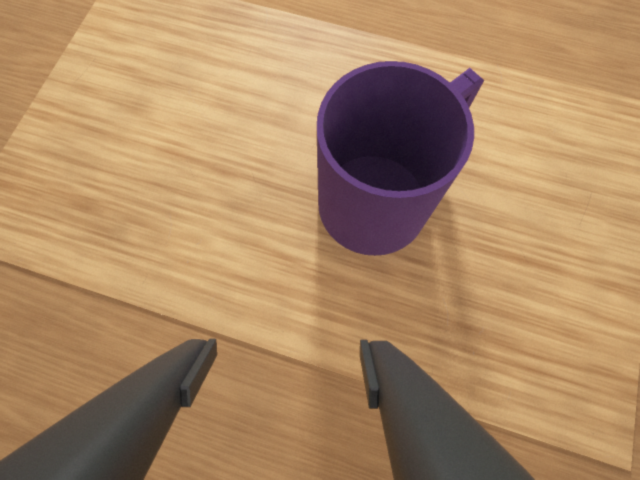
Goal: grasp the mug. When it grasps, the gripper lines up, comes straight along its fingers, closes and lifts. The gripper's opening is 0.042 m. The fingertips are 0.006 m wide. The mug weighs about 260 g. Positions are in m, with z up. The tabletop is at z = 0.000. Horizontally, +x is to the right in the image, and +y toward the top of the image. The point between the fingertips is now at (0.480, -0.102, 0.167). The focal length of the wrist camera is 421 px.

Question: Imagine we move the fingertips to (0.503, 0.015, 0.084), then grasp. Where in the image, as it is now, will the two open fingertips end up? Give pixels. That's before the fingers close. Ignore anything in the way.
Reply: (308, 144) and (382, 145)

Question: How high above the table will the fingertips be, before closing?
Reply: 0.084 m

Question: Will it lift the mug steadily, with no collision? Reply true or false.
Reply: true
